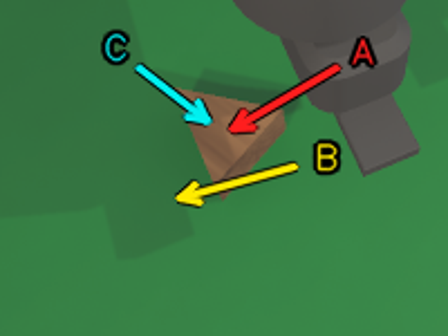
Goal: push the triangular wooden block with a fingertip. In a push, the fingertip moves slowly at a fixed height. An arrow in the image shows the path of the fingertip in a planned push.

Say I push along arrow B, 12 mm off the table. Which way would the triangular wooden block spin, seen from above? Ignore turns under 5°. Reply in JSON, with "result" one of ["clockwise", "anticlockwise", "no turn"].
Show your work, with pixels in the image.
The push goes from [294, 166] to [180, 198].
In the image, it goes mostly left.
The center of mass is at [226, 135].
The push's line passes below the center of mass.
Pushing left, below the center of mass, turns it clockwise.
Answer: {"result": "clockwise"}
